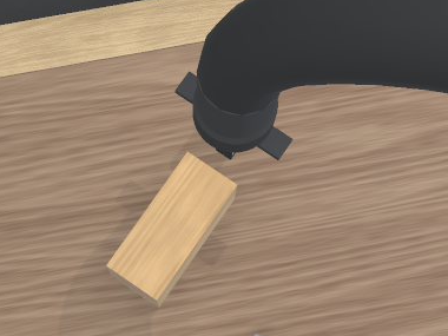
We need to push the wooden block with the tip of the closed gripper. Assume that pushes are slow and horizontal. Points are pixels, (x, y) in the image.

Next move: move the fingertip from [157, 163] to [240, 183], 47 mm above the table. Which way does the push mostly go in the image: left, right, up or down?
right

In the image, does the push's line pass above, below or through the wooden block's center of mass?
Above it

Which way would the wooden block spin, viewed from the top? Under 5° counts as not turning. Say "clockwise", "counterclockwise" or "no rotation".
clockwise
